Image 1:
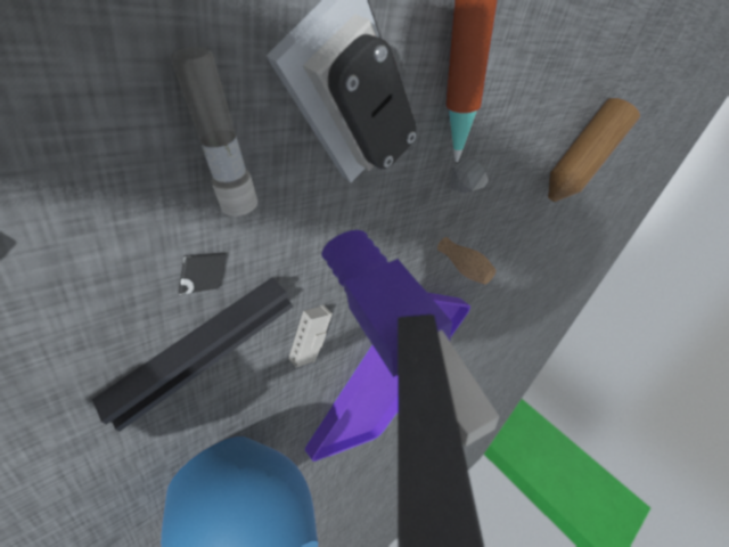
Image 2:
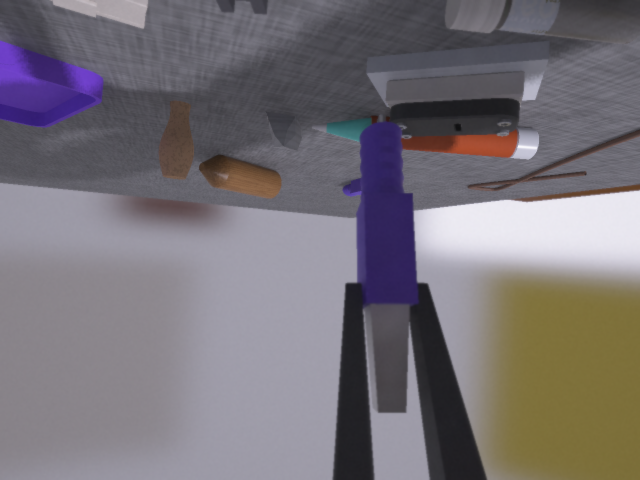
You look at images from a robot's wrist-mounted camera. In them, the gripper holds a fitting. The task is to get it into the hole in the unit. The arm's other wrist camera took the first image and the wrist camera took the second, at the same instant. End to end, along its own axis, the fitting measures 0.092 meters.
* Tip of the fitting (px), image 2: [379, 122]
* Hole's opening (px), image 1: [382, 106]
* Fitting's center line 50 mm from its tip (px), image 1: [401, 322]
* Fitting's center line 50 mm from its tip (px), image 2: [384, 265]
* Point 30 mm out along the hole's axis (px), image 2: [453, 197]
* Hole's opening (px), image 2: [458, 128]
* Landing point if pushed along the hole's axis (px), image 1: [323, 224]
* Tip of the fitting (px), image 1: [339, 238]
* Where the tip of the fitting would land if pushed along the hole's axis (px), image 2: [382, 89]
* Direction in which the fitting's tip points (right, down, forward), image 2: [0.00, -0.97, 0.25]
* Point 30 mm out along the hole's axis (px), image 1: [439, 136]
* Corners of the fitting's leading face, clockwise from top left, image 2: [379, 114], [385, 114], [380, 129], [374, 129]

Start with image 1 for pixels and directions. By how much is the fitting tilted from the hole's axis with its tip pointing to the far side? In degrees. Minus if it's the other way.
11

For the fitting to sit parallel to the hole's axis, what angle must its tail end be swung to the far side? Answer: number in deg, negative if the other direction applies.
11

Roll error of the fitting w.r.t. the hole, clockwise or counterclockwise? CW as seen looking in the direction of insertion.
Clockwise

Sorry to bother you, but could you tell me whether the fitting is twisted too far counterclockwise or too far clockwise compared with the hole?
Clockwise

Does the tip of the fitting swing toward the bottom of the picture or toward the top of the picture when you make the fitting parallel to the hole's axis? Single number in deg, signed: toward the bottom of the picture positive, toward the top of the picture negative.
7

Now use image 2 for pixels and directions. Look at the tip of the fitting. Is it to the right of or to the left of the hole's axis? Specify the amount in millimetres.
Left, 29.3 mm

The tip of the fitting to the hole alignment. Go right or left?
Right
